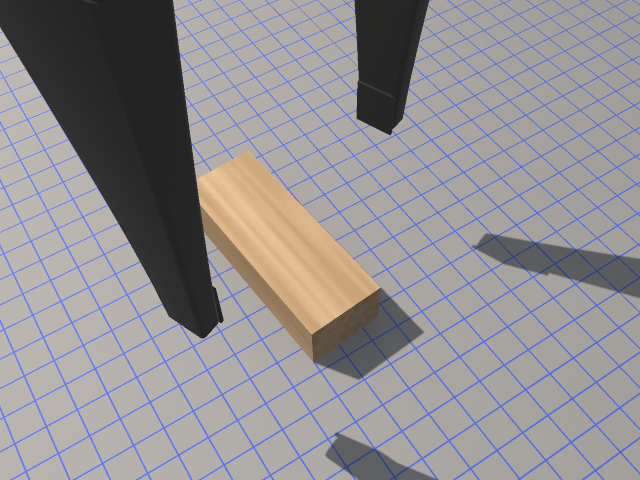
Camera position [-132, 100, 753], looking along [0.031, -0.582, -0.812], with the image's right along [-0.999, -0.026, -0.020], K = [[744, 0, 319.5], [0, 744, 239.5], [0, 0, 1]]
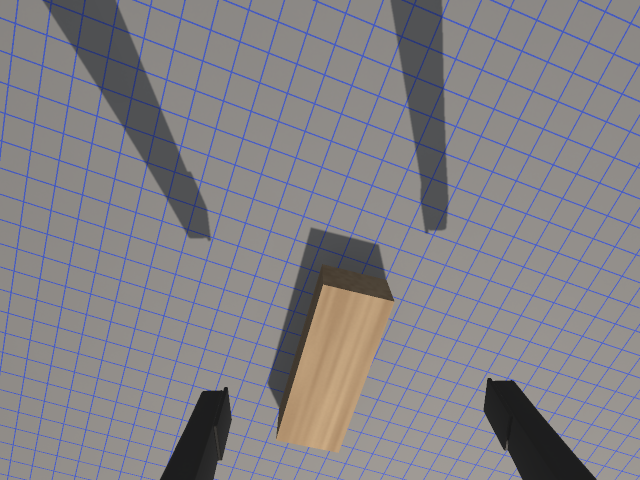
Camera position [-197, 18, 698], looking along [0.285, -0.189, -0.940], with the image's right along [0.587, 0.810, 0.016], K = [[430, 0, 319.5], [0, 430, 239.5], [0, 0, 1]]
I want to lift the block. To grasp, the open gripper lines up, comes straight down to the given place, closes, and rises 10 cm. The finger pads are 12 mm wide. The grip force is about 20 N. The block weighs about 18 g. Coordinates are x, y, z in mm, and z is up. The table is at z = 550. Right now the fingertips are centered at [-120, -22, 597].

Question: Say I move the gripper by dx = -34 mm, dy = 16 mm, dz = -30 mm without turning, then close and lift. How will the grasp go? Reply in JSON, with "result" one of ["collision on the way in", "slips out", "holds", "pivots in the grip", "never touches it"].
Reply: {"result": "never touches it"}

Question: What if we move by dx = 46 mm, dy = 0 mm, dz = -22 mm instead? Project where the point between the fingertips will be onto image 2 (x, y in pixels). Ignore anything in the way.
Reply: [421, 437]
